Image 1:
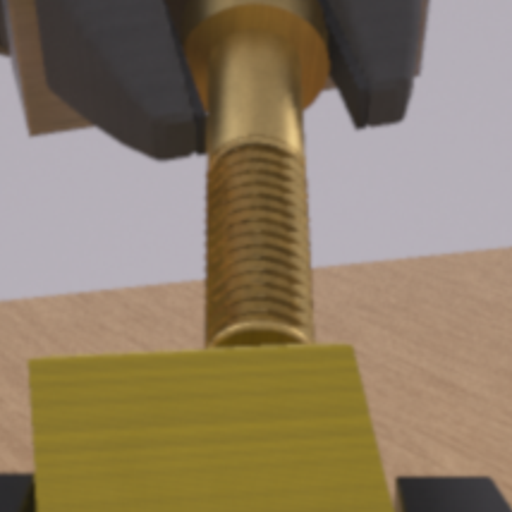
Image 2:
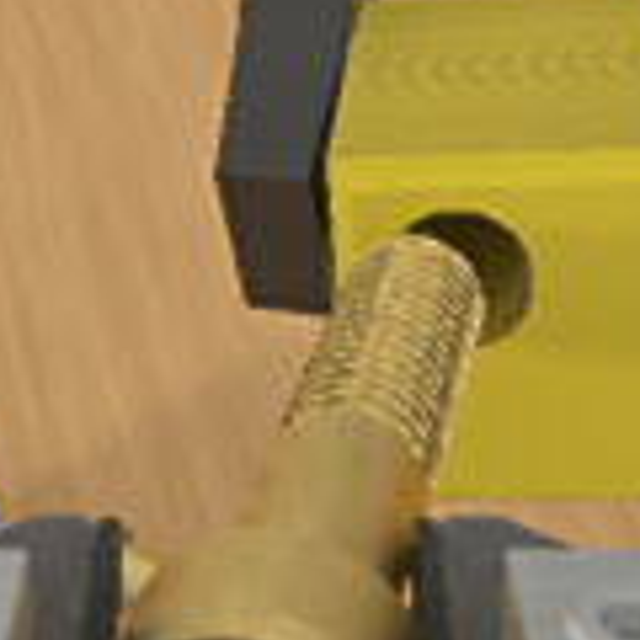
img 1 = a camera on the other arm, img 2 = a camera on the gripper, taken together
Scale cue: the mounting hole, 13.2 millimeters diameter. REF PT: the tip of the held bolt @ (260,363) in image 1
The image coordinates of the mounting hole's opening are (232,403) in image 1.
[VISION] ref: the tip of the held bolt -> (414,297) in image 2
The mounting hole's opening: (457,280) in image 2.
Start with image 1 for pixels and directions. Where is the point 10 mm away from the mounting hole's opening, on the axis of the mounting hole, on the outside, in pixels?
(219,330)
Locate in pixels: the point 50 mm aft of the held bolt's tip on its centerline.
(254,60)
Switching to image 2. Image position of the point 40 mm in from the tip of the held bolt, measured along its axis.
(310,583)
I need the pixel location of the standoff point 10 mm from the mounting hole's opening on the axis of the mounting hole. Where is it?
(456,336)
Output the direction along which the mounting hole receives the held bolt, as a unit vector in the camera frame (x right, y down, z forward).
[0.11, -0.22, 0.97]
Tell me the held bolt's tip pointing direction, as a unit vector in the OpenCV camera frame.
[0.24, -0.22, 0.95]
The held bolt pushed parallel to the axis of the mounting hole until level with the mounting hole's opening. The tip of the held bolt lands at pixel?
(416,274)
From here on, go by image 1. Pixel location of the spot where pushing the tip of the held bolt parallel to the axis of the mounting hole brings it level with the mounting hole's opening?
(266,396)
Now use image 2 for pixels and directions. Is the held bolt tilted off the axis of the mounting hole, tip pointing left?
no
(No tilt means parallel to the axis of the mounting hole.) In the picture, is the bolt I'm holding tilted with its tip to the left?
No
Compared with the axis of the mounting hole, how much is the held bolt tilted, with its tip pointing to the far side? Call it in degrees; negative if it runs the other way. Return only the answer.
0
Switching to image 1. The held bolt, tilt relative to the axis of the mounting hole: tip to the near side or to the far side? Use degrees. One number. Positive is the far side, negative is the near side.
-1
